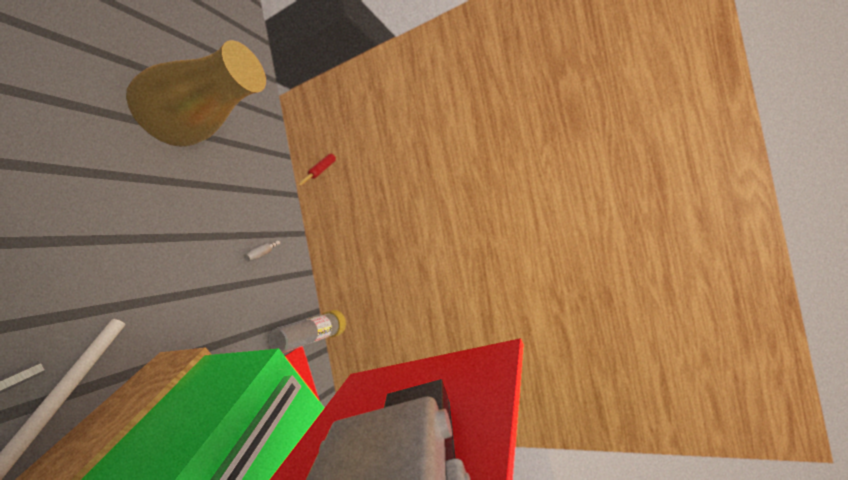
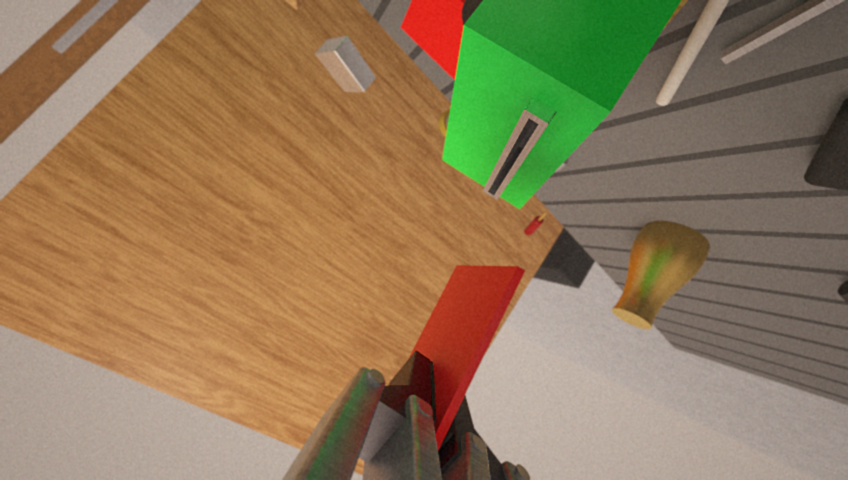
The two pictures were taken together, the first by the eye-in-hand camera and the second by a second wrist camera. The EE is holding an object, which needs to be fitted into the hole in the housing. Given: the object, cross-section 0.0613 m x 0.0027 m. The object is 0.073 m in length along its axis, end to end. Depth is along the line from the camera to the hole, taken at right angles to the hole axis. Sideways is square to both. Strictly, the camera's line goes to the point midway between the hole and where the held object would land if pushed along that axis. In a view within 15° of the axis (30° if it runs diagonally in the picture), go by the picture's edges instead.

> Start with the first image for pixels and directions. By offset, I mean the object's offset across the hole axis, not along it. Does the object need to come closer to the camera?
No.

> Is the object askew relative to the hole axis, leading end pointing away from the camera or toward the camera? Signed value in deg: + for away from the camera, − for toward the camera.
4

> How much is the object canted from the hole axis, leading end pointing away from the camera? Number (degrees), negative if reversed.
4

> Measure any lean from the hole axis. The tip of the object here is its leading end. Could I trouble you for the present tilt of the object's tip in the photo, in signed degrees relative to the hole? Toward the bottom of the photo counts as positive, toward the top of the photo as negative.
+6°

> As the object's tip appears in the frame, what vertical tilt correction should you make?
Tip tilted up

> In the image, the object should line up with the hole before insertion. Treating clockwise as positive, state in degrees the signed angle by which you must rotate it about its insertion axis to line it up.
-13°

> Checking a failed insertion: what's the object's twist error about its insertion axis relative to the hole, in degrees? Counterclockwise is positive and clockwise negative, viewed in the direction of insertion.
-13°
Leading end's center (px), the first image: (307, 435)
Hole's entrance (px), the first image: (250, 450)
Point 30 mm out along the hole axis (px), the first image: (306, 454)
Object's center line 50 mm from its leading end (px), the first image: (435, 419)
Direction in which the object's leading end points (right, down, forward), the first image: [-0.86, 0.31, 0.40]
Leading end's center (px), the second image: (483, 266)
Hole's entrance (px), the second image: (507, 165)
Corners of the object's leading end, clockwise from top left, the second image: (456, 264), (517, 265), (525, 270), (461, 267)
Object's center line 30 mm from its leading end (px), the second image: (445, 340)
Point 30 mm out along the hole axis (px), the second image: (466, 225)
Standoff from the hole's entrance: 3.98 cm
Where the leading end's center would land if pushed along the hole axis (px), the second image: (537, 183)
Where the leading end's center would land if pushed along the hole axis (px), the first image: (229, 431)

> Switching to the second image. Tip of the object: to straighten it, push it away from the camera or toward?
Away

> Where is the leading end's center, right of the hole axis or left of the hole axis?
Right

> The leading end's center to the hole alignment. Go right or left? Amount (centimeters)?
Left, 1.36 cm
